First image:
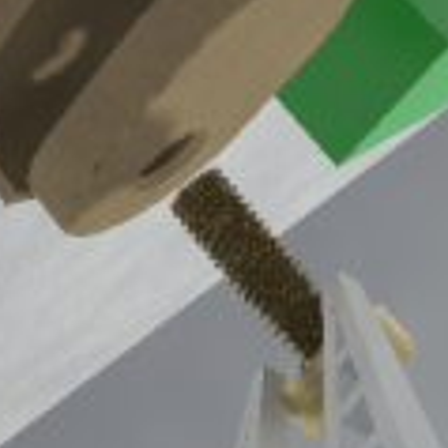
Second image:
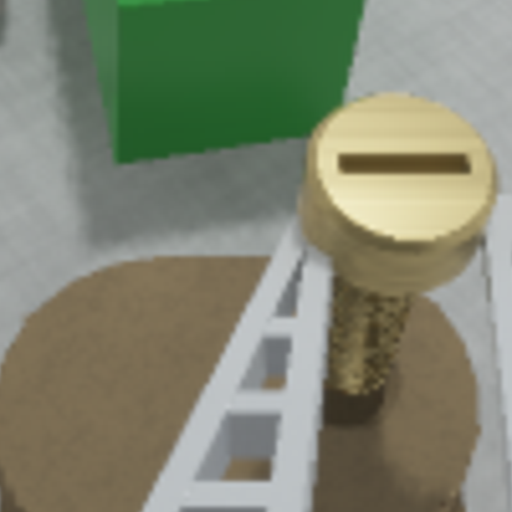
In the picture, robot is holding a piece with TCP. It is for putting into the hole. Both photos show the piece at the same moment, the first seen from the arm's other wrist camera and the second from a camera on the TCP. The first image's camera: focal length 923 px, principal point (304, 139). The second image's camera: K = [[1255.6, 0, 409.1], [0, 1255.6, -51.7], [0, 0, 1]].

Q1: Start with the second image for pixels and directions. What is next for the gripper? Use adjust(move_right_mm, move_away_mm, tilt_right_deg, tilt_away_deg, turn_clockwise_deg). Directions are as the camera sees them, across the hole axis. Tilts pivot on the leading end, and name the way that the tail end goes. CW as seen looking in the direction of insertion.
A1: adjust(0.0, 0.0, 0, 0, 0)

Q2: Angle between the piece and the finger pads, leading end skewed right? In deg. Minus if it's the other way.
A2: -10
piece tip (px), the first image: (193, 187)
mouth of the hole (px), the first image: (171, 160)
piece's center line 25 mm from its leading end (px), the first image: (306, 322)
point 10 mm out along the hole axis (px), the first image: (214, 212)
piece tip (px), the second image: (350, 356)
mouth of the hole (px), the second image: (344, 378)
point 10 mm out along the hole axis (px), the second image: (356, 336)
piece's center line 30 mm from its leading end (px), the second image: (392, 209)
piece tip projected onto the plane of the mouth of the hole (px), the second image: (344, 378)
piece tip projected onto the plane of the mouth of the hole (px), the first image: (171, 160)
